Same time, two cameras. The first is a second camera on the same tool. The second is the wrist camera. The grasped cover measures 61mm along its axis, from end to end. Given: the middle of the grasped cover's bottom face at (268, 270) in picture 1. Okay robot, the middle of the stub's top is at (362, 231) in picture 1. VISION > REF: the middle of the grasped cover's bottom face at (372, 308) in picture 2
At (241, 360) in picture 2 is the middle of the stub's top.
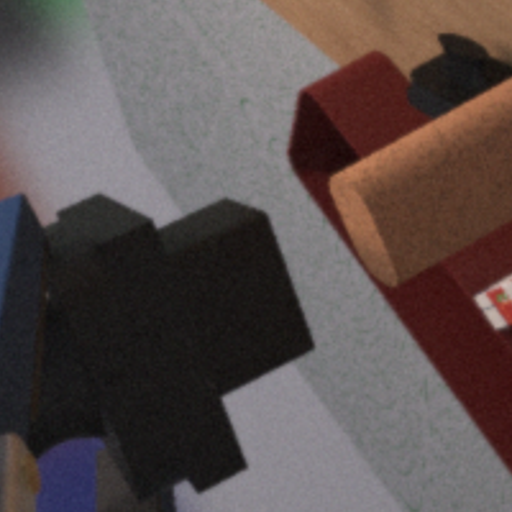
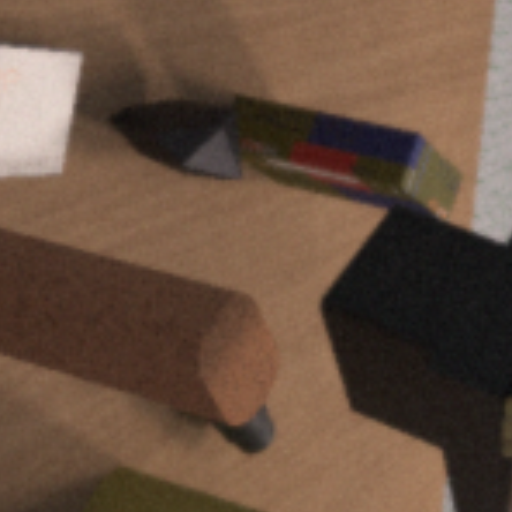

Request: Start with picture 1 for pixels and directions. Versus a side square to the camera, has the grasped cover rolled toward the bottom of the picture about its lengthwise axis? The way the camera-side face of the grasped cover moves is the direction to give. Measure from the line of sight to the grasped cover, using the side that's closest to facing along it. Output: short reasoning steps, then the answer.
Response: Across its leading end, its midline runs from (244, 202) to (292, 335)
Square to the camera, that would run from (234, 204) to (304, 339)
So it's rolled about 23° toward the bottom of the picture
=> Yes
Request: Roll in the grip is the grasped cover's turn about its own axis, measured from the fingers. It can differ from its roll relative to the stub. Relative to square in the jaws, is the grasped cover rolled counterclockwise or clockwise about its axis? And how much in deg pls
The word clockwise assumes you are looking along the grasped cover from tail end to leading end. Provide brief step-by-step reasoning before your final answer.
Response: Across its leading end, its midline runs from (244, 202) to (292, 335)
Square in the fingers, that would run from (254, 208) to (282, 327)
So it's rolled about 16° counterclockwise
=> 16° counterclockwise
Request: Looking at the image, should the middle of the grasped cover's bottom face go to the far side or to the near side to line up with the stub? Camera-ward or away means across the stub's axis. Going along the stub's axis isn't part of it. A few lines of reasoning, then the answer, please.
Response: Picture 1: leading end at (268, 270), stub at (362, 231)
Picture 2: leading end at (372, 308), stub at (241, 360)
Let g be the gap along the axis, d the offset away from picture 1's camera, and s the offset downward in picture 1
s ≈ -2.2 mm
In picture 1 it looks 19.3 mm out along the axis: 0.95 g + 0.33 d = 19.3
In picture 2 it looks -12.4 mm across the axis (down is positive): -1.0 d - 0.04 s = -12.4
Solving: g = 16.0 mm, d = 12.5 mm
=> Near side
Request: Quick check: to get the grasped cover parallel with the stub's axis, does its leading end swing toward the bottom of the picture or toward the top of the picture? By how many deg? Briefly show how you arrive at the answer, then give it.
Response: Leading end at (268, 270)
30 mm back along its center line: (134, 335)
If it were straight, that would be at (136, 343)
The difference has a component of 8.3 px toward the top of the picture
At about 5.32 px/mm, that's 8.3 / 5.32 = 1.6 mm
Its tail end leans asin(1.6 / 30) = 3° that way, so its leading end points toward the bottom of the picture
=> 3° up
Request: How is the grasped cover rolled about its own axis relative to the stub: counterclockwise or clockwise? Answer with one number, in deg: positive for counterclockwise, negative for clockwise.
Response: 0
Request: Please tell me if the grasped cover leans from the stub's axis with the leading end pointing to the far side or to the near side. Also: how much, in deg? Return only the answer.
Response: 6° to the far side
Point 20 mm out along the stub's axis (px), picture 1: (270, 283)
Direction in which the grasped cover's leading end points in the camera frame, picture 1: [0.90, -0.39, 0.20]
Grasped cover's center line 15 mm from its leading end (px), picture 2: (460, 343)
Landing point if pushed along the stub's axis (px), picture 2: (280, 284)
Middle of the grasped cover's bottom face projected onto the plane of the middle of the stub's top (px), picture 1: (338, 231)
